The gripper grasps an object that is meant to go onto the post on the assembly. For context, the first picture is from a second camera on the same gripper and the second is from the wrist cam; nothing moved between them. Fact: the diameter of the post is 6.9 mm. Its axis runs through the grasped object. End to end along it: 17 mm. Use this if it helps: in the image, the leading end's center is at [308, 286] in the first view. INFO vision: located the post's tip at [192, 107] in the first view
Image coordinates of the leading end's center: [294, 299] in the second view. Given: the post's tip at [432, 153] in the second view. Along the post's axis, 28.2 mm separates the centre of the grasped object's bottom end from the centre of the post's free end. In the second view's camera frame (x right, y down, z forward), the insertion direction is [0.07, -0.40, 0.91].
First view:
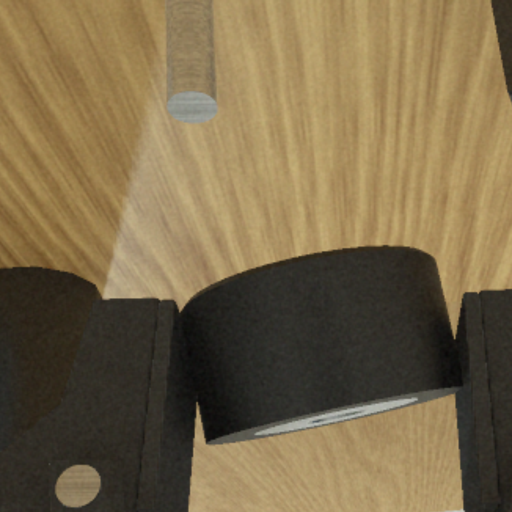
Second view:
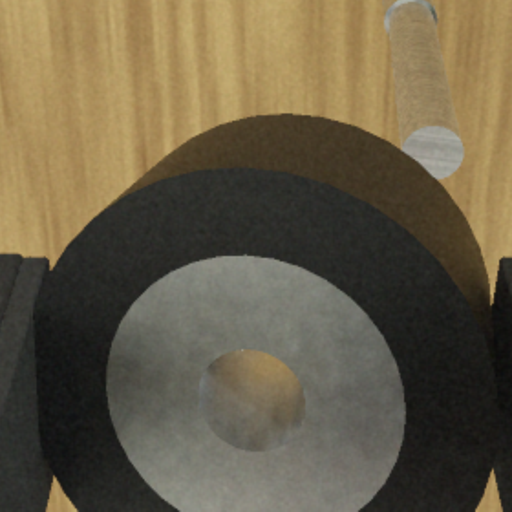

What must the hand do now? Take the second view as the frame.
Tilt the object's back end 6° right and 14° to the far side, pivoting on its leading end. Move the object 13.8 mm right and 1.7 mm to the far side. Then slide it straight on.
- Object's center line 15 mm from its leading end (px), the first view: [333, 401]
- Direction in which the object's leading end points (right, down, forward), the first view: [-0.21, -0.97, 0.10]
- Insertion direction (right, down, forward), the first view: [-0.09, -0.94, 0.33]
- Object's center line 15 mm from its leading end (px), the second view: [257, 387]
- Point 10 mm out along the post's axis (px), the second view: [440, 200]
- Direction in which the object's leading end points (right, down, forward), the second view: [0.19, -0.18, 0.97]
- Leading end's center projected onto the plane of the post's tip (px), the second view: [307, 143]
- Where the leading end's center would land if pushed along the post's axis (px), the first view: [293, 101]
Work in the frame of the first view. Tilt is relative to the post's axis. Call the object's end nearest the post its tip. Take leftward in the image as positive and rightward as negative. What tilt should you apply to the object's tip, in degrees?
-8°
